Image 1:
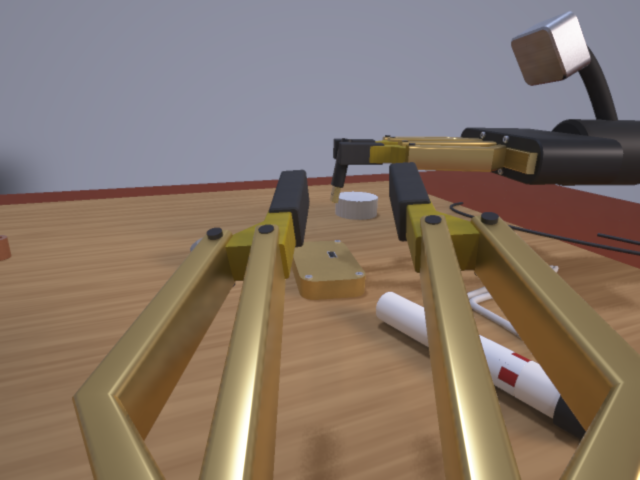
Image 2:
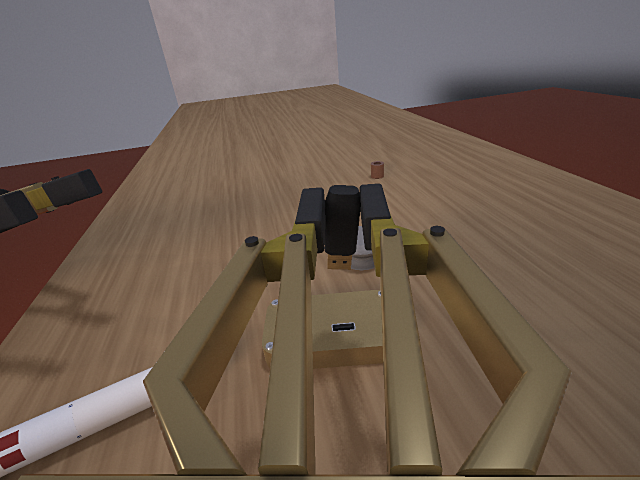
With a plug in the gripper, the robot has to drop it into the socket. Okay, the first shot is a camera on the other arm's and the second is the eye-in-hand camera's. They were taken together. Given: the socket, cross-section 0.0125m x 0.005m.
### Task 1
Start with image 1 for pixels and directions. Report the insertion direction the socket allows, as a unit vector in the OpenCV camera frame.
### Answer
[-0.02, 0.95, 0.31]

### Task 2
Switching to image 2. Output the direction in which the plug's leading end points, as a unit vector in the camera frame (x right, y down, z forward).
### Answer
[-0.01, 0.74, 0.68]

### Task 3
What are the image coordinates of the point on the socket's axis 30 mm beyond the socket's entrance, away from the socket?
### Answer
(340, 286)

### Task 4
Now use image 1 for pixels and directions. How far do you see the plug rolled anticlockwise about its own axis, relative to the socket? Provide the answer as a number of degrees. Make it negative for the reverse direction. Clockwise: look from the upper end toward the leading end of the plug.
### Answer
-3.9

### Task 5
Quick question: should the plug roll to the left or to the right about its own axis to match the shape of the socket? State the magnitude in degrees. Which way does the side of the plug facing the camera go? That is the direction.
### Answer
3.9° right

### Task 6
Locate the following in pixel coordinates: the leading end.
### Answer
(333, 201)

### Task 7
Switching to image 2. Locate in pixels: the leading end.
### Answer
(339, 266)

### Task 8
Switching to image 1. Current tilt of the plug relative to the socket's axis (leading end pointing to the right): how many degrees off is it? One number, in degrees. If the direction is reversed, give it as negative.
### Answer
-10.3

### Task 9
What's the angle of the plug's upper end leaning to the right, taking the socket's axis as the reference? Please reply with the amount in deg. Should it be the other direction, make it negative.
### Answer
10.3

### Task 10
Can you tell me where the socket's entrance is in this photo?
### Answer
(332, 254)

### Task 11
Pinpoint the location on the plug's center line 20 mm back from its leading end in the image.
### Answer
(339, 175)

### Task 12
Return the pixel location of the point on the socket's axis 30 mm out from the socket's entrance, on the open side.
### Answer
(333, 218)

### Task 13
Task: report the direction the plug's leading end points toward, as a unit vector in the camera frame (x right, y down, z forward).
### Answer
[-0.21, 0.96, 0.18]

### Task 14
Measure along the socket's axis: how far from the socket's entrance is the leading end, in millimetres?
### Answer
43.1 mm

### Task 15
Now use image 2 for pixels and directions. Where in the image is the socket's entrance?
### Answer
(343, 327)

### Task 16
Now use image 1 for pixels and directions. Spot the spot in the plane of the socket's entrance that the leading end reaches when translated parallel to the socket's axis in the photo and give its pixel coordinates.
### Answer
(331, 254)

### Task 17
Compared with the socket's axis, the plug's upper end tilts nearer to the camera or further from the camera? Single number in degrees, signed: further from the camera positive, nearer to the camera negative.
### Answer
7.8

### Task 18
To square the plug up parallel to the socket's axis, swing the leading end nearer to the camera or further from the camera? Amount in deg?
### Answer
7.8° further

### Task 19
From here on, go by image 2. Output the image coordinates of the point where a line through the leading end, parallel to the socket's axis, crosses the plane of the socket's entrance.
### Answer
(343, 327)

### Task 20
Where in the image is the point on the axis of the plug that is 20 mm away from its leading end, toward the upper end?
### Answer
(340, 238)

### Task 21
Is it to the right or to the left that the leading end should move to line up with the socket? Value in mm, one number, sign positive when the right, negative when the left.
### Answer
-0.1
